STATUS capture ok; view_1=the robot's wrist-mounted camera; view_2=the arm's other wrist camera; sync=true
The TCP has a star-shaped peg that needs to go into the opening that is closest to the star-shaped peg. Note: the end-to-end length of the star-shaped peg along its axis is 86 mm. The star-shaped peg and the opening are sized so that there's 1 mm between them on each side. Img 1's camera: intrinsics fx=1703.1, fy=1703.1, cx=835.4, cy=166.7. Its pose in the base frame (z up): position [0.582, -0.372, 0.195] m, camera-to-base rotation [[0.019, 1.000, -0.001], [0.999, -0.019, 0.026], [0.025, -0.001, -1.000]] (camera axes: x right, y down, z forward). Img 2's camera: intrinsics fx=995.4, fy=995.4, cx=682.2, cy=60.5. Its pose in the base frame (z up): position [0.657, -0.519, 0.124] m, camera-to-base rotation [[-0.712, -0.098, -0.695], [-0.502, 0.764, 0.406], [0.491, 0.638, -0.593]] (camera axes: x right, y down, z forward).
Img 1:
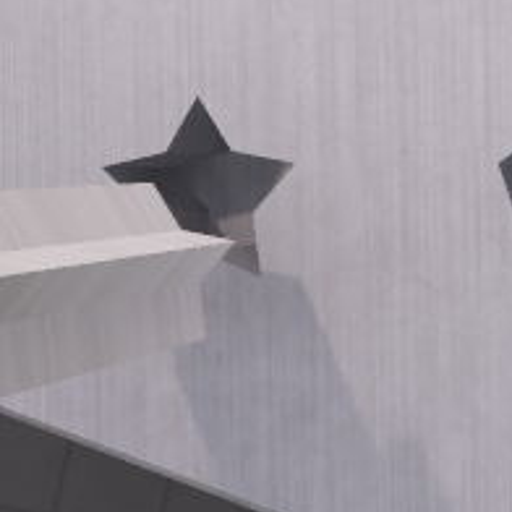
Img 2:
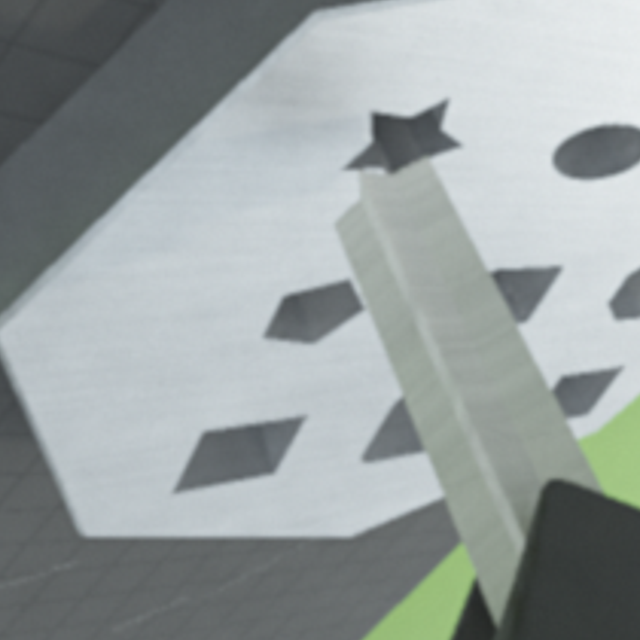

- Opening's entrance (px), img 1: (199, 196)
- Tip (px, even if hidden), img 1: (157, 268)
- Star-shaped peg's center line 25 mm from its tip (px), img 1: (22, 291)
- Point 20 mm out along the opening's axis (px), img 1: (119, 200)
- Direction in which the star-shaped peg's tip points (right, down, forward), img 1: [0.02, -0.01, 1.00]
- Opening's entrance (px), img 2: (406, 143)
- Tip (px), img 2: (389, 194)
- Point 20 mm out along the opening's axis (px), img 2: (454, 245)
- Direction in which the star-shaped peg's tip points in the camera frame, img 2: [-0.50, -0.60, 0.62]
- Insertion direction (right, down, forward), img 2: [-0.49, -0.64, 0.59]
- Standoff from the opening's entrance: 10.7 mm
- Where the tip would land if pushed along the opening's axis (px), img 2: (365, 140)
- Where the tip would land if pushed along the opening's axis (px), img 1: (198, 262)
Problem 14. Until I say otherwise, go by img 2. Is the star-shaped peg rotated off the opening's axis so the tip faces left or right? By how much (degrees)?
Left, 1°
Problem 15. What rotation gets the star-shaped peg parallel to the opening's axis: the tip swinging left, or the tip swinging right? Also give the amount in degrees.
Right, 1°
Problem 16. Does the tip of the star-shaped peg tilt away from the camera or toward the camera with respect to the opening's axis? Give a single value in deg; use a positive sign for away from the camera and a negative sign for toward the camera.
3
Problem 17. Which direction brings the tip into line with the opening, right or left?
Right
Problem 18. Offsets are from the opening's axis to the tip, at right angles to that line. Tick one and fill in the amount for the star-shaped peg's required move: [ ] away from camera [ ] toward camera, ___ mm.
Away from camera, 4.2 mm
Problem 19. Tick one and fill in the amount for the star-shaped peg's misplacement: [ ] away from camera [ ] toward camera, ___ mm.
Toward camera, 4.2 mm
